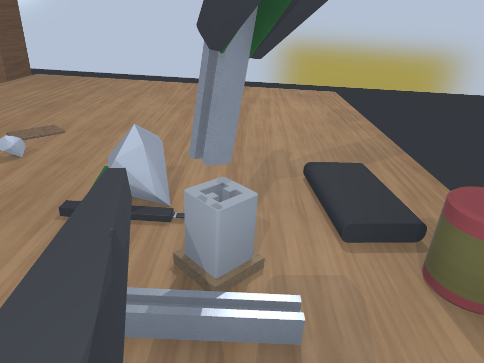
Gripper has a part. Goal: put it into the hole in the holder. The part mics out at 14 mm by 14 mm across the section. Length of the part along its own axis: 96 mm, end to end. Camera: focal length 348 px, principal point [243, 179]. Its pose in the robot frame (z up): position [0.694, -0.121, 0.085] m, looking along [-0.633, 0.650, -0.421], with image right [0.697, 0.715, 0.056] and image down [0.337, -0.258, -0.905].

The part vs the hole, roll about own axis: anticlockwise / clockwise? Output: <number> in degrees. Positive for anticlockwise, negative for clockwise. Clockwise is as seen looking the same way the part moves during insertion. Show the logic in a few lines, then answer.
Across its tip, its midline runs from [198, 160] to [220, 158]
Matched to the hole, that would run from [197, 160] to [220, 158]
So it's rolled about 1° anticlockwise
Answer: 1
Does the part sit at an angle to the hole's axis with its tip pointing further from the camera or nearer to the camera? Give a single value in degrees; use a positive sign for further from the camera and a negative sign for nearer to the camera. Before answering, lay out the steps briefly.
Tip at [209, 159]
30 mm back along its center line: [219, 94]
If it were straight, that would be at [210, 94]
The difference has a component of 1.5 px further from the camera
At about 0.47 px/mm, that's 1.5 / 0.47 = 3.2 mm
Its rear end leans asin(3.2 / 30) = 6° that way, so its tip points nearer to the camera
Answer: -6
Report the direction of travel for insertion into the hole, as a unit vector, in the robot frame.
[0.00, 0.00, -1.00]
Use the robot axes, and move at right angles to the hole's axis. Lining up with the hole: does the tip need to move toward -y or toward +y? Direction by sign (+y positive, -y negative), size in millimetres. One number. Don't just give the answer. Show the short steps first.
Move to the right ≈ 5.7 mm, along [0.65, 0.76, 0.00]
Move further from the camera ≈ 0.9 mm, along [-0.76, 0.65, 0.00]
y: 5.7 × 0.76 + 0.9 × 0.65 = 4.9 mm
Answer: 4.9
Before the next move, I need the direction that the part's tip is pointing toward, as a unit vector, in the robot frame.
[0.00, -0.17, -0.99]
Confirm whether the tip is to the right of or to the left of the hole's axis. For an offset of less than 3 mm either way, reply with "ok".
left
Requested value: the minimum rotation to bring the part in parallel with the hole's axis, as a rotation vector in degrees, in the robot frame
[10, 0, 0]
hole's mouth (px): [221, 191]
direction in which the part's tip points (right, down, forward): [-0.18, 0.94, 0.31]
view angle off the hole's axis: 63°
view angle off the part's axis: 74°
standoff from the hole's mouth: 16.9 mm
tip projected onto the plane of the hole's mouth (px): [209, 192]
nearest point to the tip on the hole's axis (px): [222, 159]
